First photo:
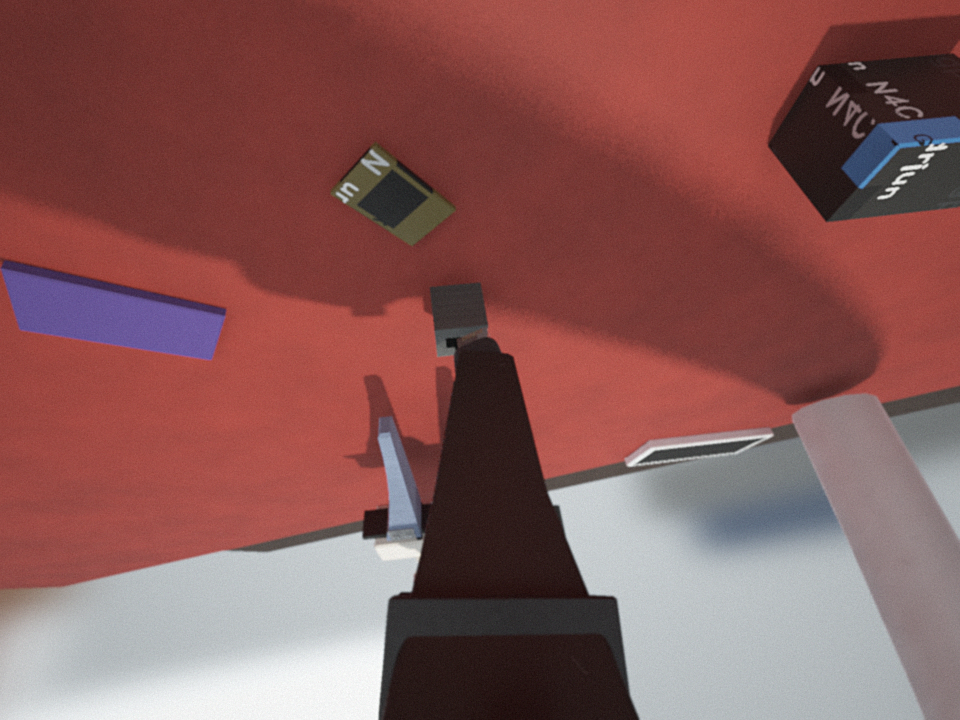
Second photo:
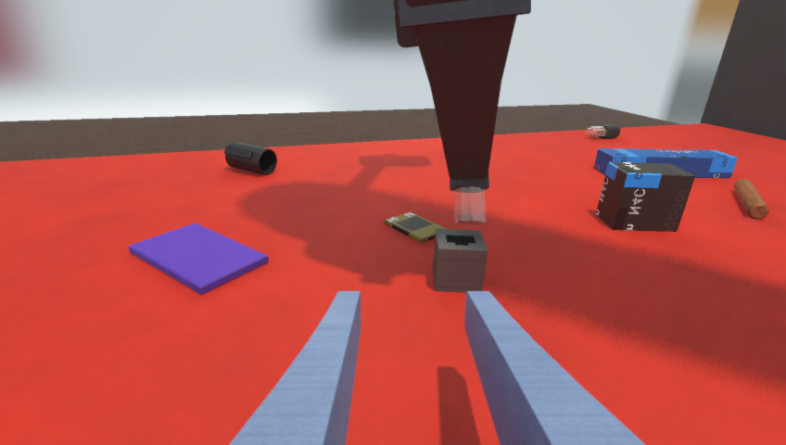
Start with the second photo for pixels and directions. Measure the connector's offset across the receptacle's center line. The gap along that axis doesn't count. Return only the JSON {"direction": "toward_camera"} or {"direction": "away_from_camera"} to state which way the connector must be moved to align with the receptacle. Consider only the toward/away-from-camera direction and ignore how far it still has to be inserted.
{"direction": "toward_camera"}
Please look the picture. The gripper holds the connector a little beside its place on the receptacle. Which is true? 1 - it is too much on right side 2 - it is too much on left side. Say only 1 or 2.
1
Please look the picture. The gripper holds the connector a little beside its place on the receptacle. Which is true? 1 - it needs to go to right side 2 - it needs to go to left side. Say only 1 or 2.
2
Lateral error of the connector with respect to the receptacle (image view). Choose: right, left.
Right
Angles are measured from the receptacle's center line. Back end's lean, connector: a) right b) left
b
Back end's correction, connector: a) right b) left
a
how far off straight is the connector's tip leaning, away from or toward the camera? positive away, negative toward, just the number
-32°
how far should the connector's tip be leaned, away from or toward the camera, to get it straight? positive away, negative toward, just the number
+32°
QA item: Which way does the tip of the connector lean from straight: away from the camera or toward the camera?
The tip leans 32° toward the camera.
